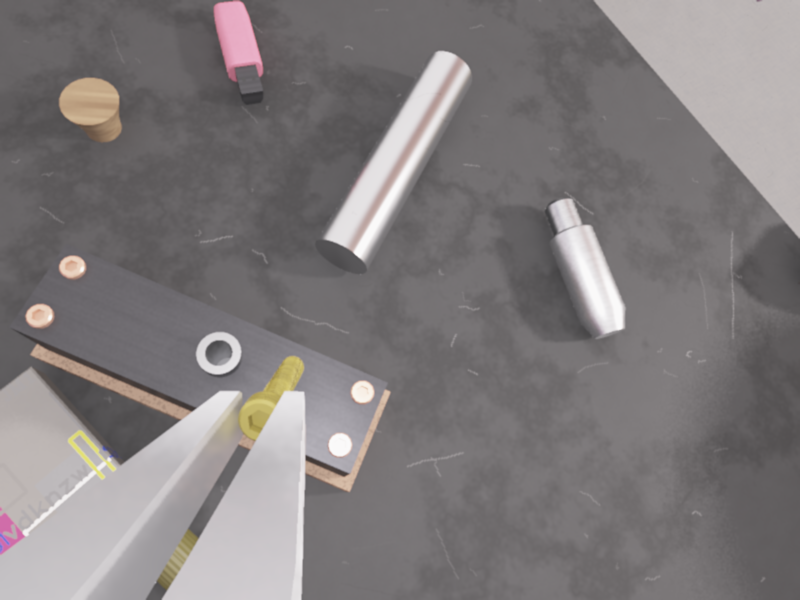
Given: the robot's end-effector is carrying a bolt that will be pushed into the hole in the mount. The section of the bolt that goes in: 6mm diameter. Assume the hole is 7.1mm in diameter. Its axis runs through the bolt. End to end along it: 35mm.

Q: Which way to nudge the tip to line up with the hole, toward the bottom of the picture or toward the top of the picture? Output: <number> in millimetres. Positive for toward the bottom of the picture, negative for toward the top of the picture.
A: -4
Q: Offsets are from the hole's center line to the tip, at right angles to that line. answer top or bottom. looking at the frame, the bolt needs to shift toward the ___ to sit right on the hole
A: top
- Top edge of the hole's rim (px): (220, 339)
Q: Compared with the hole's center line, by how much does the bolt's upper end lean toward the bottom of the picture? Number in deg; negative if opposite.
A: 31
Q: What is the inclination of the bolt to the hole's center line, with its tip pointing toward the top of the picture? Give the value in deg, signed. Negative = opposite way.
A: 31
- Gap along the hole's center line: 3 mm
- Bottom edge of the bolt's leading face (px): (293, 377)
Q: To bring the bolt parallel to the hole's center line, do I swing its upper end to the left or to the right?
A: Right
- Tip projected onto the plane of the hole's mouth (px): (293, 368)
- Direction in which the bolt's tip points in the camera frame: [0.01, -0.21, 0.98]
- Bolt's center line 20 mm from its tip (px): (276, 394)
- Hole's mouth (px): (218, 352)
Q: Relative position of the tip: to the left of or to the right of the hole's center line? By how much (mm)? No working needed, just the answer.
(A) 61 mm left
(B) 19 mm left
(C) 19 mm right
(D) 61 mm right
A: C
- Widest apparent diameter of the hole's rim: 28 px
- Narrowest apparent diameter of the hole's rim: 26 px
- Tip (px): (292, 366)
